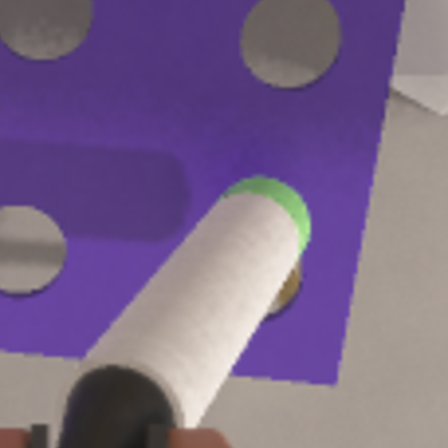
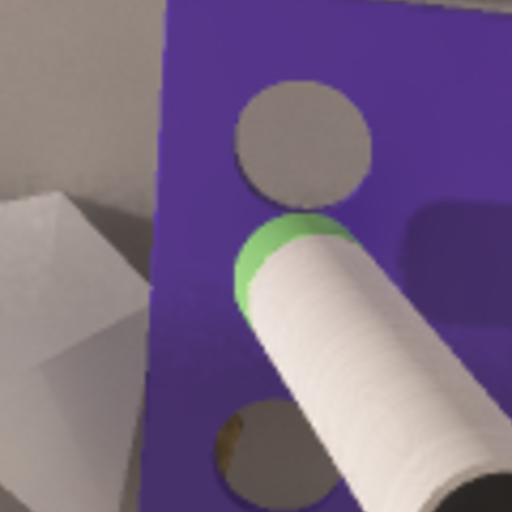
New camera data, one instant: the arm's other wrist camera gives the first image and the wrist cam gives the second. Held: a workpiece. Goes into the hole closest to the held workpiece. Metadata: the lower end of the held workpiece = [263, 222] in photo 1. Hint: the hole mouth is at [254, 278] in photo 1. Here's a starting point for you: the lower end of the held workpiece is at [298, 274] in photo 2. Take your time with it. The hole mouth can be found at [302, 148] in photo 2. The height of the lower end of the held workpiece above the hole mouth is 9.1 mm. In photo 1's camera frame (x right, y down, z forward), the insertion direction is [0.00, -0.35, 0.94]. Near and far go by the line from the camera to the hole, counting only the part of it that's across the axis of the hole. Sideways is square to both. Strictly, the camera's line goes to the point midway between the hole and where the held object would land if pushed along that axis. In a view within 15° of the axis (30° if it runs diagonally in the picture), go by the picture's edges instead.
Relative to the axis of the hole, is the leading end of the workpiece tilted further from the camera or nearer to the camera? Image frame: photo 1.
further
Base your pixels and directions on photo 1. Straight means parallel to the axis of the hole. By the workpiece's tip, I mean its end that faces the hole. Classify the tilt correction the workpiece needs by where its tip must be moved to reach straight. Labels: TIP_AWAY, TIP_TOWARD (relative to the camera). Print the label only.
TIP_TOWARD
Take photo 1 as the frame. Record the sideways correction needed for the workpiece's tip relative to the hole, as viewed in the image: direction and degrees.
Left, 17°
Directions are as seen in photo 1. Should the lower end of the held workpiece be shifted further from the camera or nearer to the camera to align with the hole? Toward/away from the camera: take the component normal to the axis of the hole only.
further
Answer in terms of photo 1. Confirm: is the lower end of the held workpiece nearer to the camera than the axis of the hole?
yes
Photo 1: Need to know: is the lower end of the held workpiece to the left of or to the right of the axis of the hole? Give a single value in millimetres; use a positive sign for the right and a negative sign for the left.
+4
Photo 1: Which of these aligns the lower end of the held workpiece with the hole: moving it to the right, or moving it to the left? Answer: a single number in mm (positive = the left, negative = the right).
+4
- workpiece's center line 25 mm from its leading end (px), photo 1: [226, 273]
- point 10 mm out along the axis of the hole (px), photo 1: [260, 299]
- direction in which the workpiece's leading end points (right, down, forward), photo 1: [0.31, -0.33, 0.89]
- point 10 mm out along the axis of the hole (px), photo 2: [293, 170]
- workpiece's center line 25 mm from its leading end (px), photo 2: [349, 344]
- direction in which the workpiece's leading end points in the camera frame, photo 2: [-0.31, -0.33, 0.89]
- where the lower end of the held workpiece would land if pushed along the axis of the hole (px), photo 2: [305, 251]
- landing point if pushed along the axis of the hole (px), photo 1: [257, 205]
